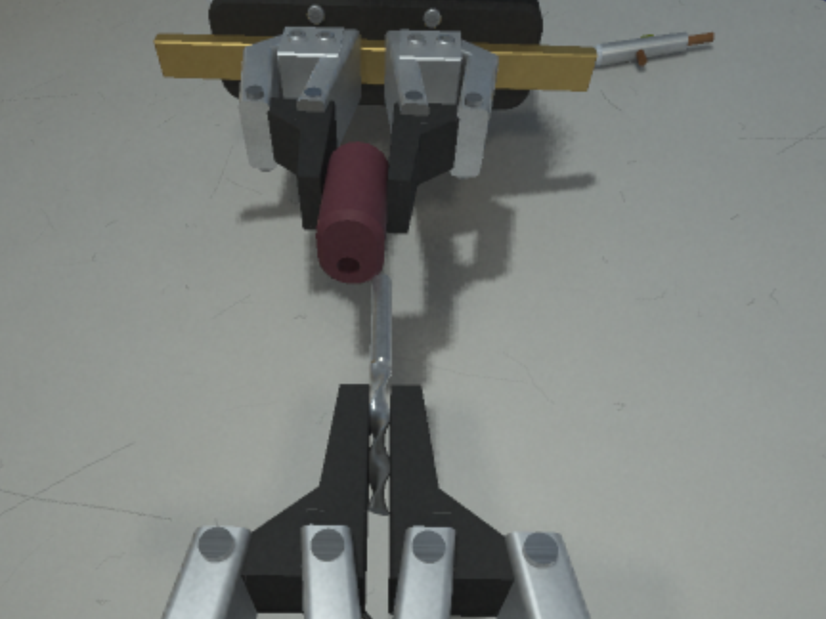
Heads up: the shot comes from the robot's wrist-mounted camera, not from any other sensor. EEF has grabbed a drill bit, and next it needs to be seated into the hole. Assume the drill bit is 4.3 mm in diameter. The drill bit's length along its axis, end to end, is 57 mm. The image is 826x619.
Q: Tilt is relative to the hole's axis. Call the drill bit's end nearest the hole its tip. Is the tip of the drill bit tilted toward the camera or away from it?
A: away
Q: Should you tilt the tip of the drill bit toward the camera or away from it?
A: toward
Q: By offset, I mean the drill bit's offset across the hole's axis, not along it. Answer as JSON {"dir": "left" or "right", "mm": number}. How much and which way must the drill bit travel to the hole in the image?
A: {"dir": "left", "mm": 7.9}
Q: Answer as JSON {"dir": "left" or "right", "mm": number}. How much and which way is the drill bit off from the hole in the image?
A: {"dir": "right", "mm": 7.9}
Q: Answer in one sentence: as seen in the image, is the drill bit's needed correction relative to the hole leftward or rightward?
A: Its needed correction is leftward.
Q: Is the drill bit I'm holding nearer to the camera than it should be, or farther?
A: It's nearer than it should be.
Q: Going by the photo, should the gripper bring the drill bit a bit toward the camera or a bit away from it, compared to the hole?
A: A bit away from the camera, 2.5 mm.
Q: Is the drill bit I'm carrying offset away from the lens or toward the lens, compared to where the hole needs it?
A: It's offset toward the lens.
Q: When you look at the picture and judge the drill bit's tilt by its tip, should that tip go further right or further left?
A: The tip should go further right.
